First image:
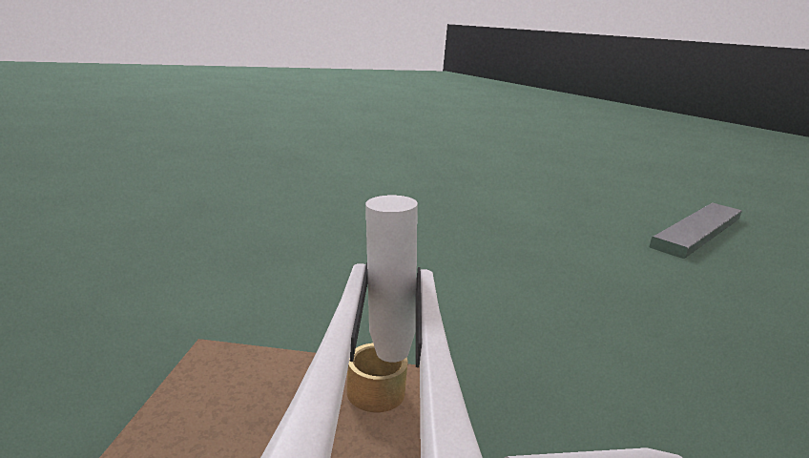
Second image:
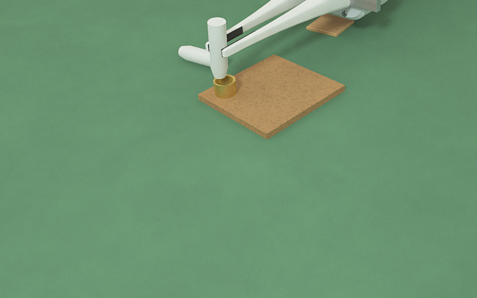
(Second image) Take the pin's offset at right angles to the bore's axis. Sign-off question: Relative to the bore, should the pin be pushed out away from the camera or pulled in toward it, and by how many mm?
In toward the camera, 2.6 mm
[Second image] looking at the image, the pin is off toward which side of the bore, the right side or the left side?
the left side
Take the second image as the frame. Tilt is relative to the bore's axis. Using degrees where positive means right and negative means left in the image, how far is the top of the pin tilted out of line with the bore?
3.0°
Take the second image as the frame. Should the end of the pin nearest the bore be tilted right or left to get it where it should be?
right
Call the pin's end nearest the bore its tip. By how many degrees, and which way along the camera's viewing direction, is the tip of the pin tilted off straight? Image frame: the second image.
2.9° away from the camera
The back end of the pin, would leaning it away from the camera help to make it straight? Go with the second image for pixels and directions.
Yes
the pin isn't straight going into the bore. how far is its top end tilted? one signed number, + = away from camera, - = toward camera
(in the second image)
-2.9°
